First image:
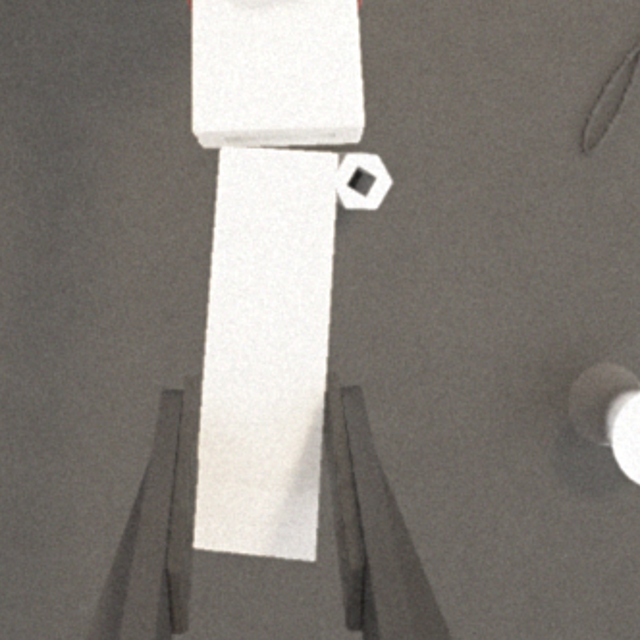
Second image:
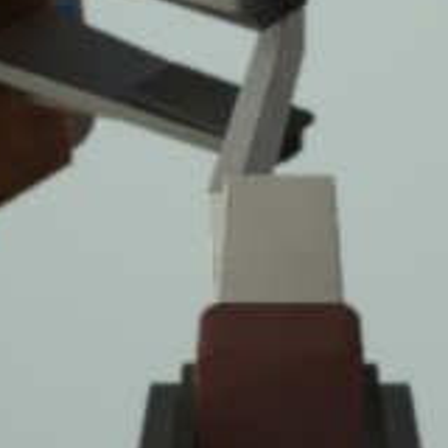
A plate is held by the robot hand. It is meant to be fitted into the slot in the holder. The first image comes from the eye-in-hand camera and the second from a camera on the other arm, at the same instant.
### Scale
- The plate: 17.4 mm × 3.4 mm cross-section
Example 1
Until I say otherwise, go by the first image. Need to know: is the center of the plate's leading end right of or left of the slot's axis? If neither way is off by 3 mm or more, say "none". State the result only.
none

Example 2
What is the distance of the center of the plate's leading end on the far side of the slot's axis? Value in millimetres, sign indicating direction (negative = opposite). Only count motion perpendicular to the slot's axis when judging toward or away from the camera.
-6.8

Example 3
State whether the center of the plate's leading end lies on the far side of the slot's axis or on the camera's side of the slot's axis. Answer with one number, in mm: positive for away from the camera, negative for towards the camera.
-6.8

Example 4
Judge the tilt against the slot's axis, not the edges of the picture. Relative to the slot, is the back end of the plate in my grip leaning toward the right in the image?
No

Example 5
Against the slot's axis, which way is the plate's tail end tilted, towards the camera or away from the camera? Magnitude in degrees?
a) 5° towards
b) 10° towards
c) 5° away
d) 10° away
d

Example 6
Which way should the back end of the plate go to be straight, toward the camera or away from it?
Toward the camera, by 10°.
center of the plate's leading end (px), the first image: x=279, y=150
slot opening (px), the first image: x=278, y=137
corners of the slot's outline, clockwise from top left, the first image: x=222, y=136, x=334, y=132, x=333, y=138, x=225, y=141
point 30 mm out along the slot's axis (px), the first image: x=284, y=332
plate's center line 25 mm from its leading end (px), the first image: x=268, y=319
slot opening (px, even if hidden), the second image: x=279, y=267
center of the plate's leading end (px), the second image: x=223, y=250
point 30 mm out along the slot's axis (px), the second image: x=279, y=131
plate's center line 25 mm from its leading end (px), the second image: x=259, y=124
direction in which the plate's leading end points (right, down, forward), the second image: [-0.16, 0.46, -0.88]
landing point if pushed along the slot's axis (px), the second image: x=222, y=269
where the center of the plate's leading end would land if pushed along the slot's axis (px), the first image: x=278, y=127
